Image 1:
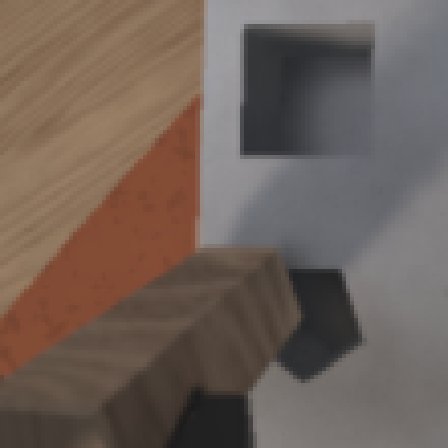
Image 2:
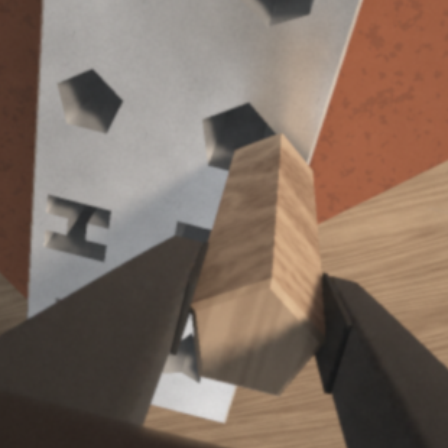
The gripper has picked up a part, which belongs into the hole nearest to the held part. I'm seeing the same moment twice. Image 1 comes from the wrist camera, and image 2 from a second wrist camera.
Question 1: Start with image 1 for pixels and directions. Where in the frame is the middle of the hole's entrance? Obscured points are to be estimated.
(304, 320)
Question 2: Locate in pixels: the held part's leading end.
(244, 295)
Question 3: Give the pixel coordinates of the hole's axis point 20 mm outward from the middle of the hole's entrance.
(286, 332)
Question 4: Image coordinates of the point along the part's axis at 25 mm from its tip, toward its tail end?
(214, 324)
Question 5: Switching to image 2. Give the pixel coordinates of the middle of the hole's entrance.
(239, 141)
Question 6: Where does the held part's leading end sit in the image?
(270, 171)
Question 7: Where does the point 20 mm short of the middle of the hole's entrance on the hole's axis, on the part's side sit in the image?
(231, 168)
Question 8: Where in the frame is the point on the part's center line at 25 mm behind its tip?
(267, 197)
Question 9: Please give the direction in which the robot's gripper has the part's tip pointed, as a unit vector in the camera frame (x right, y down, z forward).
[0.08, -0.43, 0.90]
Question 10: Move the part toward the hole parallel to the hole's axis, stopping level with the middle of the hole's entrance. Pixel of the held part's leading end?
(271, 166)
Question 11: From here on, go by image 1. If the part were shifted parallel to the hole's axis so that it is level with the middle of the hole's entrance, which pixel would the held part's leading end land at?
(248, 293)
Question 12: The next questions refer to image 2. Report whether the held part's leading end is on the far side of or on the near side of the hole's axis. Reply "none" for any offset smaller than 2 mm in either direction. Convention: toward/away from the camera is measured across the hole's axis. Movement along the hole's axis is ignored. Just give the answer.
far side
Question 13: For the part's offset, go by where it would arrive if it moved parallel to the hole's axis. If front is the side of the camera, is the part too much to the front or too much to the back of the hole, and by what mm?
Too much to the back, 6 mm.
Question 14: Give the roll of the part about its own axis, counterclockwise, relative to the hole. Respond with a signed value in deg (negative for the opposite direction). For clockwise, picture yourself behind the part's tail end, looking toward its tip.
0.0
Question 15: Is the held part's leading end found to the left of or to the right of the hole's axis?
right
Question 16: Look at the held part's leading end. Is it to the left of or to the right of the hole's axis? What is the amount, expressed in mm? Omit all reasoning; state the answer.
12 mm right
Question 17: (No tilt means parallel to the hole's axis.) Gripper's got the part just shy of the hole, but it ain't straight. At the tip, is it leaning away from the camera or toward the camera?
Away
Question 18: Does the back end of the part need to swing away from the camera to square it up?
Yes
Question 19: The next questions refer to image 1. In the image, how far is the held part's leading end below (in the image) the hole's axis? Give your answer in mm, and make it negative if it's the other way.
-6
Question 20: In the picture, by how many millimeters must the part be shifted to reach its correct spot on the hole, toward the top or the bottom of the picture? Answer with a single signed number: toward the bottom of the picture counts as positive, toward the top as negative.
+6 mm
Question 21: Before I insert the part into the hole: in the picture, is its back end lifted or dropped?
Dropped
